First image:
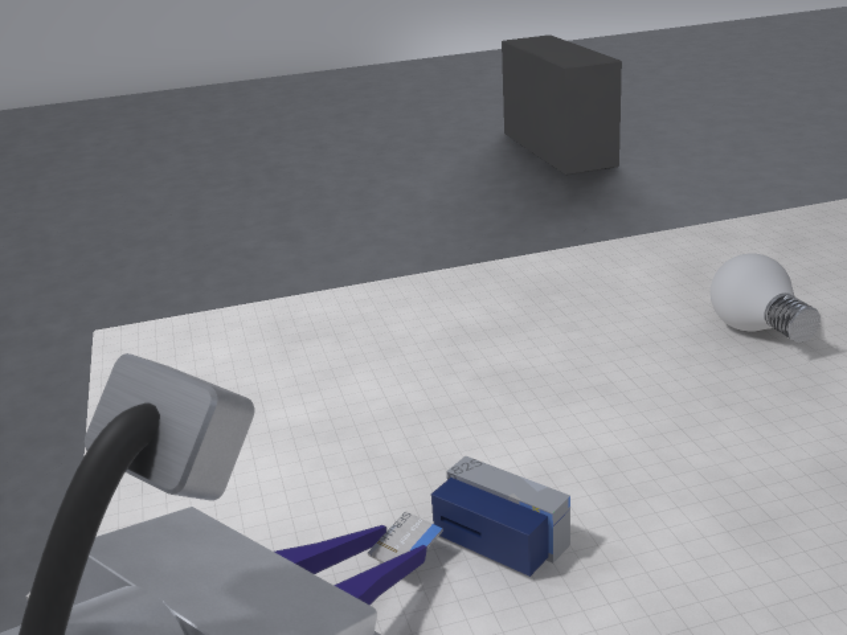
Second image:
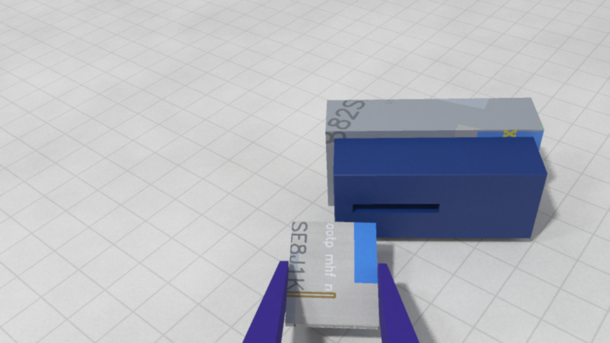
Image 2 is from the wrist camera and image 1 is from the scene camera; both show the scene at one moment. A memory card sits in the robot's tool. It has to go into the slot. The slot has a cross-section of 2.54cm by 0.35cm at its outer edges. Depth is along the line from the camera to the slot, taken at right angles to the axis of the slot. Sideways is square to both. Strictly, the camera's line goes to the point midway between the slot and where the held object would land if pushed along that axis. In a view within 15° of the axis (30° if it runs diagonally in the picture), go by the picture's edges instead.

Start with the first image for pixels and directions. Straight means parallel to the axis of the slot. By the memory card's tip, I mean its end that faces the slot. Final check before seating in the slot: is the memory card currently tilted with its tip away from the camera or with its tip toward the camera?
It is tilted with its tip 8° toward the camera.
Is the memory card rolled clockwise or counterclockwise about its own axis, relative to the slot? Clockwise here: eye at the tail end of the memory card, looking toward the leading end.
Clockwise
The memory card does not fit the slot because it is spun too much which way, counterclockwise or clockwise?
clockwise
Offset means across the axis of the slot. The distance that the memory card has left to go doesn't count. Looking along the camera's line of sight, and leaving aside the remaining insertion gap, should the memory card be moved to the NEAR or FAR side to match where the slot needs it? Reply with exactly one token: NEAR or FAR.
NEAR
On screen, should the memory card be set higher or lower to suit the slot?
lower
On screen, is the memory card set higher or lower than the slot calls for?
higher
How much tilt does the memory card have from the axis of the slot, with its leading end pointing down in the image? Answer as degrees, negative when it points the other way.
-6
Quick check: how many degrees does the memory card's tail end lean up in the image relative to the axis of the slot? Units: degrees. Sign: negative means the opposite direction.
-6
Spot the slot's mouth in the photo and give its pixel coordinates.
(460, 526)
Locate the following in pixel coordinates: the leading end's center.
(424, 520)
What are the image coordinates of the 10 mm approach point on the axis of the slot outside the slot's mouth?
(448, 537)
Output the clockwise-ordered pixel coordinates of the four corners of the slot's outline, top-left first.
(440, 515), (480, 532), (481, 538), (440, 520)
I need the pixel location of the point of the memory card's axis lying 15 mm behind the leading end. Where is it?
(406, 540)
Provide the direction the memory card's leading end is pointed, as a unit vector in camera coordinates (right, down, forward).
[0.60, -0.54, 0.60]
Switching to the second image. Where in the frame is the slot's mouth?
(395, 208)
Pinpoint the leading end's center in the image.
(333, 223)
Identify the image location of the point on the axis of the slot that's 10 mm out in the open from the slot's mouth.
(397, 232)
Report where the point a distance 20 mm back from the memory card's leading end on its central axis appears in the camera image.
(332, 284)
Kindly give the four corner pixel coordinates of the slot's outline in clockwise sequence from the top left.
(352, 204), (439, 204), (438, 212), (352, 212)
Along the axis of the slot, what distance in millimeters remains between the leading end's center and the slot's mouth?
6.8 mm
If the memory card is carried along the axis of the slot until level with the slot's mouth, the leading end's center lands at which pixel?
(334, 207)
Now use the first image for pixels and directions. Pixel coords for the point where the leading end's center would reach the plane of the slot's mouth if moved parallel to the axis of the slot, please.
(432, 513)
